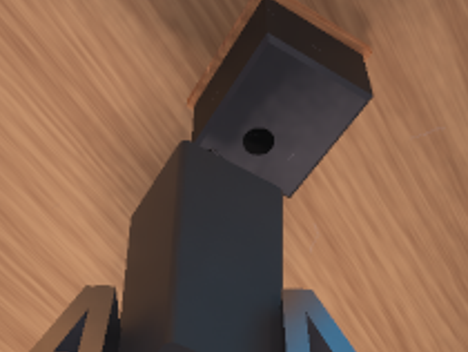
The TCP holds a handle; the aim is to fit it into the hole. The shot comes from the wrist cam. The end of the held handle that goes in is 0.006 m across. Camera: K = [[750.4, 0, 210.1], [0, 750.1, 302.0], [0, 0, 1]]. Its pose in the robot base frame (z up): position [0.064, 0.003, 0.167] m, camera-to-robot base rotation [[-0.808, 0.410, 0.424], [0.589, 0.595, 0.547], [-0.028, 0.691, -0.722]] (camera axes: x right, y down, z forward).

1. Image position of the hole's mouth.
(258, 141)
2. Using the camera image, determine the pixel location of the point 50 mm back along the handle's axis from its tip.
(198, 339)
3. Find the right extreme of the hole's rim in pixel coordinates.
(274, 141)
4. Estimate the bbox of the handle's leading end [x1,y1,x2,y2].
[193, 147, 222, 171]
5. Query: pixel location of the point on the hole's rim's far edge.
(258, 155)
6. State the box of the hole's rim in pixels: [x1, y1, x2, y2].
[242, 127, 274, 155]
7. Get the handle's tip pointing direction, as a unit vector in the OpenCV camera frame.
[0.03, -0.69, 0.72]
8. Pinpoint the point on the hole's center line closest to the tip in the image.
(259, 178)
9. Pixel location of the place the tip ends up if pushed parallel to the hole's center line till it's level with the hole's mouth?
(210, 123)
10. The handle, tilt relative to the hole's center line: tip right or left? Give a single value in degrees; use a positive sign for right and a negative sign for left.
0
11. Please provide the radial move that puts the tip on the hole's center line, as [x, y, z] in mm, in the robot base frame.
[-6.1, 9.7, 0.0]
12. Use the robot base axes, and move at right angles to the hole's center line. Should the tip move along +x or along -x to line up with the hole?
-x
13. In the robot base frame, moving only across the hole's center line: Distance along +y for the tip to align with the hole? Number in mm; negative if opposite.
9.7
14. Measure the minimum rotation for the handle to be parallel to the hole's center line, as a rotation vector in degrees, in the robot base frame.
[0, 0, 0]
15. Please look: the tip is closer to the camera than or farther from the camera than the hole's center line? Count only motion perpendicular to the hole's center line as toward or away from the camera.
closer
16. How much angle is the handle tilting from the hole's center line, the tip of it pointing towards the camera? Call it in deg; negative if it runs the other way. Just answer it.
0
